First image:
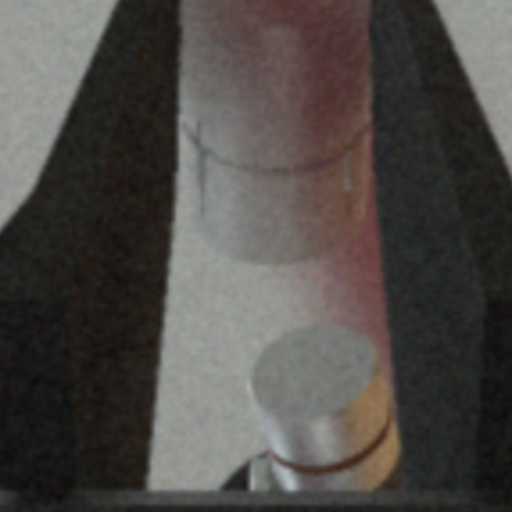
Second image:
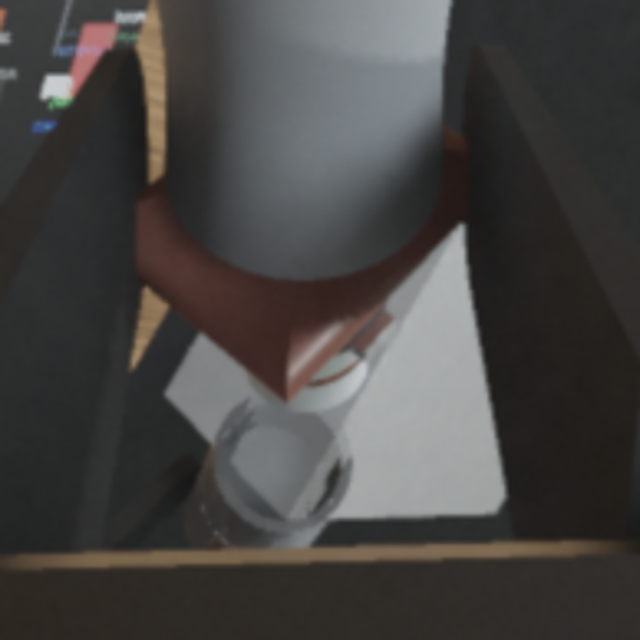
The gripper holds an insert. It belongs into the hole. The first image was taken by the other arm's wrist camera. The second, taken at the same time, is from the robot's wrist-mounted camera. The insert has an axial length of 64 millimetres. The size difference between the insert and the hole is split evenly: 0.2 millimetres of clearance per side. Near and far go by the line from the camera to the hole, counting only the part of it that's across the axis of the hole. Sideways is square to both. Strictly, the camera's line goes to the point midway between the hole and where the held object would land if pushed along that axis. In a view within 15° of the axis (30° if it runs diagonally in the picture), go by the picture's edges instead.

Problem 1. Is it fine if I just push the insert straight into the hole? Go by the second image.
No. Swing the insert's tail end 13° right, pivoting on its tip. Move the insert 3.1 mm right and 1.9 mm towards the camera. Then push it straight in.
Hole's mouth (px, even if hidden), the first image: [275, 202]
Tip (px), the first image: [312, 370]
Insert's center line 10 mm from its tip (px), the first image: [334, 445]
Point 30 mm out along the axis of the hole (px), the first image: [275, 442]
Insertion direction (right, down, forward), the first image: [0.00, -0.87, -0.49]
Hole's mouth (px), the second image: [283, 459]
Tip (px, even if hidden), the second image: [306, 354]
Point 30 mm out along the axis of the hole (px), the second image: [345, 352]
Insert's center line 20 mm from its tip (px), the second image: [305, 239]
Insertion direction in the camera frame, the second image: [-0.24, 0.59, 0.77]
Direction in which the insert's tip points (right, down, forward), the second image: [-0.03, 0.68, 0.73]
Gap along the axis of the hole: 21.4 mm
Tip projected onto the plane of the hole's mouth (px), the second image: [267, 429]
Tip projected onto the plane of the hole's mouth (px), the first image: [315, 194]
